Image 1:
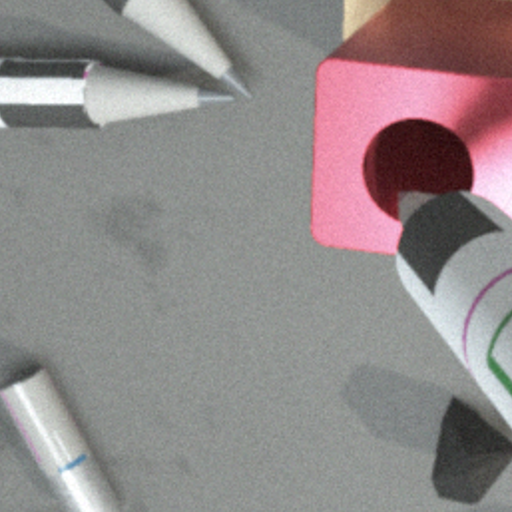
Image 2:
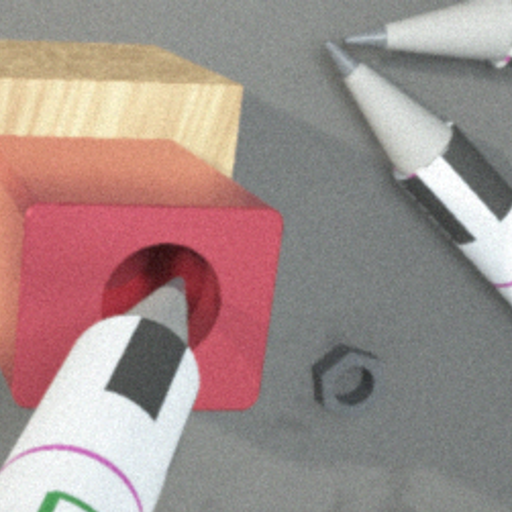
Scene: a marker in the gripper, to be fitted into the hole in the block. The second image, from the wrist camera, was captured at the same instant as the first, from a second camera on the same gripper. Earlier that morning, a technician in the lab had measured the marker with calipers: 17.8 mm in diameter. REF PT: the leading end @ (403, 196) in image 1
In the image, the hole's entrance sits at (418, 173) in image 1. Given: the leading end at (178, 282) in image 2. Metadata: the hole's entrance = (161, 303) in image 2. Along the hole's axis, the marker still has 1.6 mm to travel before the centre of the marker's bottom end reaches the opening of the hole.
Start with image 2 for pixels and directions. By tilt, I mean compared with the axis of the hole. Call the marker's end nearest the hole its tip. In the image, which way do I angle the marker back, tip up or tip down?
Tip down
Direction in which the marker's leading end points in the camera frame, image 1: [-0.31, -0.27, 0.91]
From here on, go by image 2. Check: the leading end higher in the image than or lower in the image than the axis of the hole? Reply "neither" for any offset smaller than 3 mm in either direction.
Higher
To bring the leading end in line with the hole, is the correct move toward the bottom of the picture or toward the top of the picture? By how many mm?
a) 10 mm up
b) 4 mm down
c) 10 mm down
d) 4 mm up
b
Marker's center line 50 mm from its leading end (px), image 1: (480, 276)
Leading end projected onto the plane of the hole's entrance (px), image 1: (405, 193)
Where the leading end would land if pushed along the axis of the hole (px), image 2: (176, 279)
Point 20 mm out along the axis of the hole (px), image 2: (193, 340)
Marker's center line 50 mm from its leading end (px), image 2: (112, 418)
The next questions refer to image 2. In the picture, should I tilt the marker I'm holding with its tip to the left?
Yes
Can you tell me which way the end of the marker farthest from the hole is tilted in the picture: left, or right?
Left
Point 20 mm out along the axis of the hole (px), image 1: (393, 211)
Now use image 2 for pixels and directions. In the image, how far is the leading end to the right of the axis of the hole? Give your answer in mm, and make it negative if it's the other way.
2
